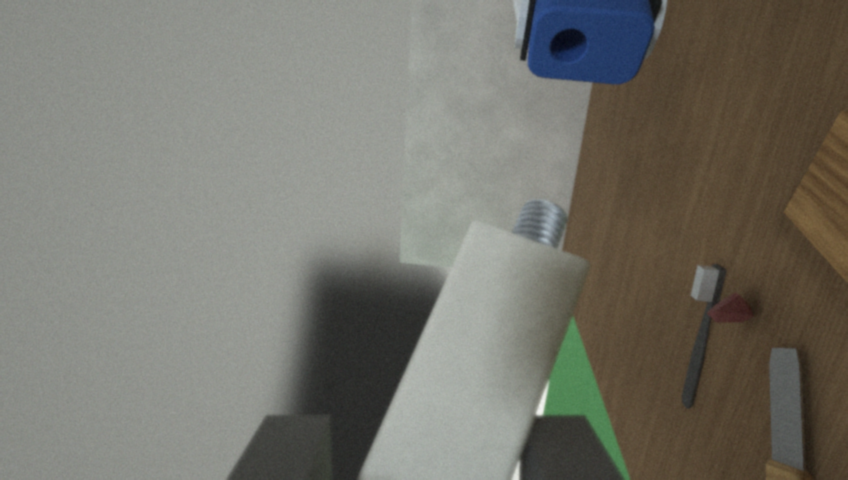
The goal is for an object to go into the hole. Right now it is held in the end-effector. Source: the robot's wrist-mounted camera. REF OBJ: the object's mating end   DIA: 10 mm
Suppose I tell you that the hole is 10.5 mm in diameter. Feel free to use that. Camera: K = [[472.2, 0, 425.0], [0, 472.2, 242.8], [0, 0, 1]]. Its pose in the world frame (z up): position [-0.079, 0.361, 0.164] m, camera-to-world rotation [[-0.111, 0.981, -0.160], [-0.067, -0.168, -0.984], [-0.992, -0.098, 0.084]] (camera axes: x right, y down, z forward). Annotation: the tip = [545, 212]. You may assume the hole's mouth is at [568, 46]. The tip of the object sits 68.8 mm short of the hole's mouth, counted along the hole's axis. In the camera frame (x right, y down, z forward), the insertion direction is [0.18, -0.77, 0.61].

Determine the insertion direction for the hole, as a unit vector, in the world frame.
[-0.88, -0.48, -0.05]
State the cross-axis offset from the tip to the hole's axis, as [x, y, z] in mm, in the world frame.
[0.3, -0.1, -5.3]
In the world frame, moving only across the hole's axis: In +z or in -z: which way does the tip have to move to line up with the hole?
-z
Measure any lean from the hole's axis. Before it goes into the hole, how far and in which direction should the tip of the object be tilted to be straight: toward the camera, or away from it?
5° away from the camera
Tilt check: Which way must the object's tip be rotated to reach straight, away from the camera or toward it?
The tip must be rotated 5° away from the camera.
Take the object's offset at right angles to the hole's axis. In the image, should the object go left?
No
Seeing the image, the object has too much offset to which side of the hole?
The left
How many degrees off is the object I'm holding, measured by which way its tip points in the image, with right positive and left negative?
16°
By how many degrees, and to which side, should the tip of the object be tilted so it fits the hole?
16° to the left
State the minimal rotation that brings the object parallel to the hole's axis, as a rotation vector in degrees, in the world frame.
[-8, 13, 8]
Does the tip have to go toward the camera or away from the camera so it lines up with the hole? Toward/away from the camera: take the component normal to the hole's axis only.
Away
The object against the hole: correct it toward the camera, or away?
away
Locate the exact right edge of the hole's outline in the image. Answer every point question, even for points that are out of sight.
[587, 45]
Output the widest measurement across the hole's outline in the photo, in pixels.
38
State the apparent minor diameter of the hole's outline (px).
32
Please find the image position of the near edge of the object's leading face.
[544, 198]
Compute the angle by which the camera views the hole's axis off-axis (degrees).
29
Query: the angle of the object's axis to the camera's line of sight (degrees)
55
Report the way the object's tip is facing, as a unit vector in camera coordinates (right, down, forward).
[0.42, -0.79, 0.44]
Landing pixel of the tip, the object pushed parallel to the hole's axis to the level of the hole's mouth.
[550, 44]
